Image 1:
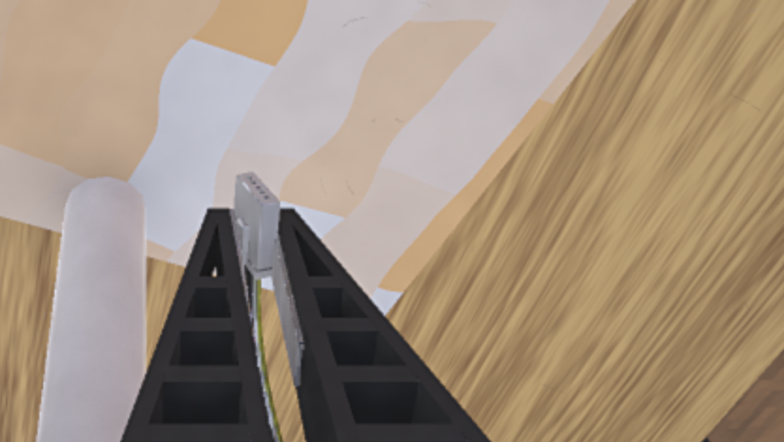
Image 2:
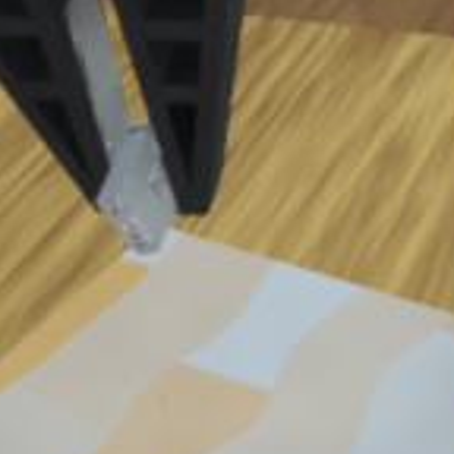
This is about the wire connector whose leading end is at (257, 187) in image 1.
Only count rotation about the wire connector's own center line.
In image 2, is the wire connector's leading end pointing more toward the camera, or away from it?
toward
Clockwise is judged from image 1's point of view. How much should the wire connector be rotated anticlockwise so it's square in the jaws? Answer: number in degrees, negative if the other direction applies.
-20
